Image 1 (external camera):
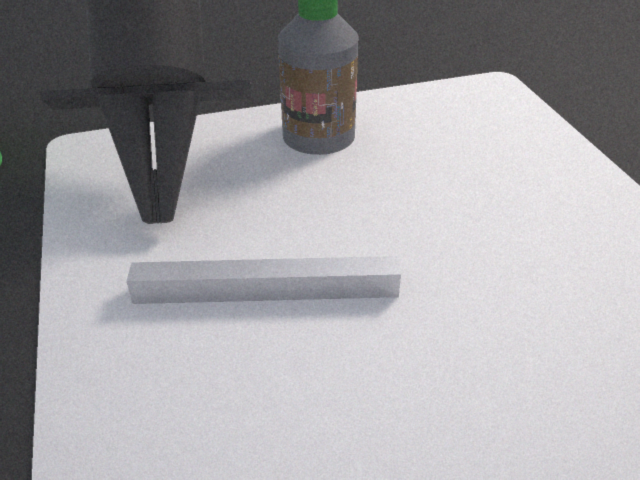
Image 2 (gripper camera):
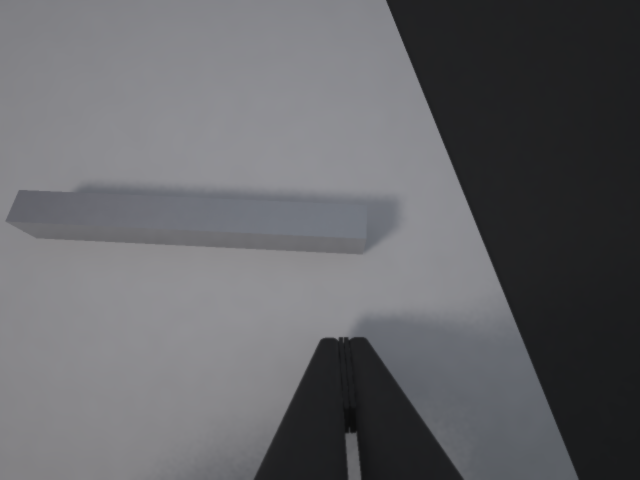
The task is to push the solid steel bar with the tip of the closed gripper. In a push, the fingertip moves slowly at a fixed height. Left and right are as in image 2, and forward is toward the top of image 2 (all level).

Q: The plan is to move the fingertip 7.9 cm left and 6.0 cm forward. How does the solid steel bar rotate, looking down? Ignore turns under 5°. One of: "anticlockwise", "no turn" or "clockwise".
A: no turn

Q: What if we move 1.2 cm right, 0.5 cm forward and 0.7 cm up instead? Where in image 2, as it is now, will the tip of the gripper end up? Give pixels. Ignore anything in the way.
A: (375, 330)

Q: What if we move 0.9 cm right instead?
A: (365, 348)

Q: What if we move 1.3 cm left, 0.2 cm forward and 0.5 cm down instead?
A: (310, 344)
